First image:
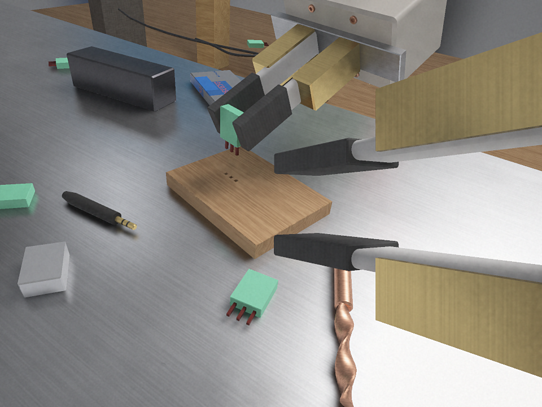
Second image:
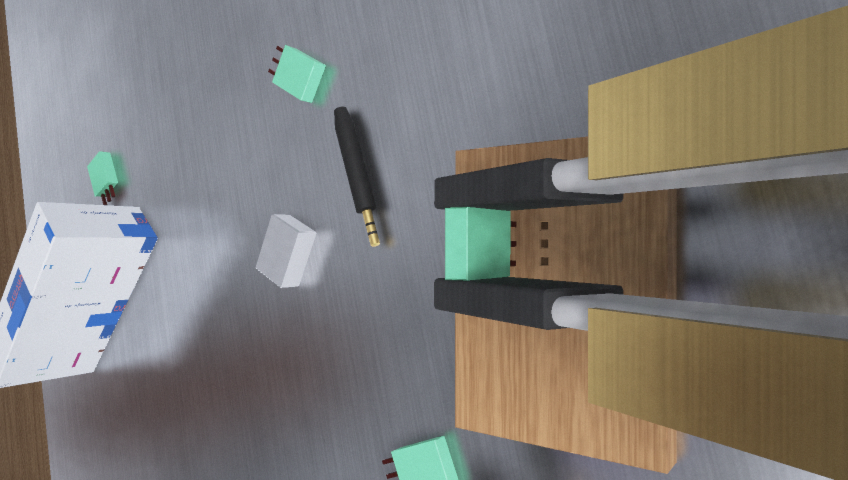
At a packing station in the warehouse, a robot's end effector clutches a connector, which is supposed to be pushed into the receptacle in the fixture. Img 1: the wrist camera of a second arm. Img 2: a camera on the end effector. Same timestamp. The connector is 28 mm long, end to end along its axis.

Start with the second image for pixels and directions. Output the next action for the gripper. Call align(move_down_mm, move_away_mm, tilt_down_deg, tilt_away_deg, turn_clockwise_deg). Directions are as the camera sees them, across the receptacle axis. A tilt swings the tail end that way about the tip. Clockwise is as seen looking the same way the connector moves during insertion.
align(-0.1, 0.0, 0, 0, 0)
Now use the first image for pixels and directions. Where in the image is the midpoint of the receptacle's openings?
(231, 176)
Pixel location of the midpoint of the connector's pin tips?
(231, 151)
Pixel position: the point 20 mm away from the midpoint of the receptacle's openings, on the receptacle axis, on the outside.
(231, 150)
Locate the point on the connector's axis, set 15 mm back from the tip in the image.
(232, 129)
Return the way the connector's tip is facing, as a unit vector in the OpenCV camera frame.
[-0.08, 0.80, 0.60]
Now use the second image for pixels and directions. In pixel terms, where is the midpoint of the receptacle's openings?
(544, 243)
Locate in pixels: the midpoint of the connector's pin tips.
(513, 243)
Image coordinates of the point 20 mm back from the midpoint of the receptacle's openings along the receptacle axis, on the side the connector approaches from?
(511, 243)
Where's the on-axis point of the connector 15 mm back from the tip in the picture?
(484, 243)
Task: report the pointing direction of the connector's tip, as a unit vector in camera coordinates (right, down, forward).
[0.59, 0.00, 0.81]
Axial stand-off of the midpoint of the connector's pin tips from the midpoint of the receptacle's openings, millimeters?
19 mm
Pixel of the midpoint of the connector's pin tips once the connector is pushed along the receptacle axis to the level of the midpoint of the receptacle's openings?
(543, 243)
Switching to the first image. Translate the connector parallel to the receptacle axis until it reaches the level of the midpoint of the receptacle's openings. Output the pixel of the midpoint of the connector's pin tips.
(231, 176)
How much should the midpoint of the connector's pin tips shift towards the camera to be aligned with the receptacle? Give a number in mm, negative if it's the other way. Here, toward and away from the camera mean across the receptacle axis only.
0
